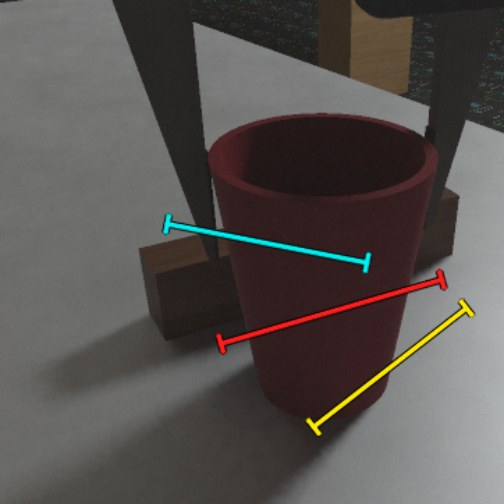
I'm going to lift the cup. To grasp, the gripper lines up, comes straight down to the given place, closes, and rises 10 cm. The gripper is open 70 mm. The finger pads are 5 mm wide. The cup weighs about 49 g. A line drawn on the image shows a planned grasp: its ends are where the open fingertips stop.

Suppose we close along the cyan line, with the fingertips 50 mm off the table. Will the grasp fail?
No
